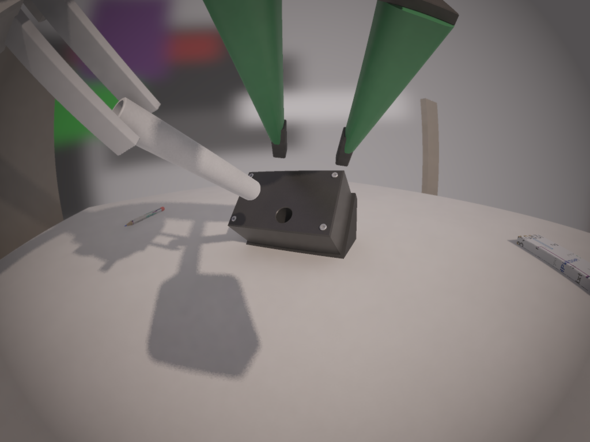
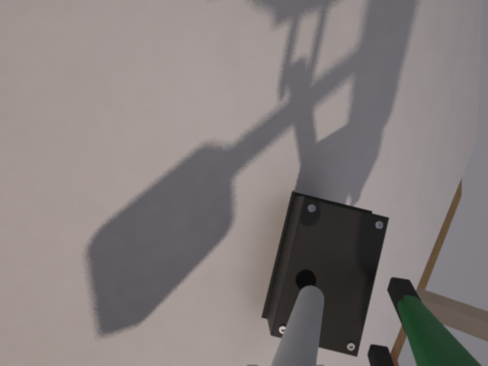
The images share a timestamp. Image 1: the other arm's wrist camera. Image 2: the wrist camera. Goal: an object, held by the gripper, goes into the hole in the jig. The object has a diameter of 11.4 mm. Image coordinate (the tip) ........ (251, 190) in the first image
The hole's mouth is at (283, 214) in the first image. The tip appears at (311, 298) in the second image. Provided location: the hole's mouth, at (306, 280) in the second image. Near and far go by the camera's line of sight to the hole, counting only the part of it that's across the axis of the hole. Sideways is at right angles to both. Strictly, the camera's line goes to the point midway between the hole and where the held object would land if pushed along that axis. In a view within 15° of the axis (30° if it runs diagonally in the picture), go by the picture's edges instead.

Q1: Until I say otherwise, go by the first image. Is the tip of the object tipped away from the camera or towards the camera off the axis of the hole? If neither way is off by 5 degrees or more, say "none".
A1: away
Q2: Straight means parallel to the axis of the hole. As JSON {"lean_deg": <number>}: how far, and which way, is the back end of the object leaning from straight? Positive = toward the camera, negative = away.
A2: {"lean_deg": 12}
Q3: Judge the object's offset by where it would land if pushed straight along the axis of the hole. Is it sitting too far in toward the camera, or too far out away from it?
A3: Too far in toward the camera
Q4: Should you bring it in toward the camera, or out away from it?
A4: Out away from it
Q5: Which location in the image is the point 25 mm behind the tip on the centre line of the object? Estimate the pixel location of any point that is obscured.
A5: (223, 174)
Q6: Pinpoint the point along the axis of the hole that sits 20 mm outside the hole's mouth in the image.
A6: (270, 199)
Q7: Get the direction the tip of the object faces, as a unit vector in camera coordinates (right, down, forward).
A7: [0.36, 0.18, 0.92]
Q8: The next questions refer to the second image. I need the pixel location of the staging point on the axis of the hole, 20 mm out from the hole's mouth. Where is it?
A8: (313, 290)
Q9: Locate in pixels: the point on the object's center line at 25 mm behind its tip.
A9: (306, 317)
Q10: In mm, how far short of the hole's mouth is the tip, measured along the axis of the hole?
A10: 39.3 mm
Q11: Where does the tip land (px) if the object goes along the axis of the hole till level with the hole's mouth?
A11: (296, 276)
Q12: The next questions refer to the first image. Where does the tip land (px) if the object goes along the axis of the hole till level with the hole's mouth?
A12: (280, 222)
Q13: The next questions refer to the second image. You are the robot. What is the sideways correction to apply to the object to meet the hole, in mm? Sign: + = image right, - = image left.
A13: +5.4 mm
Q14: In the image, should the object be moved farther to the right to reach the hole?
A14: Yes
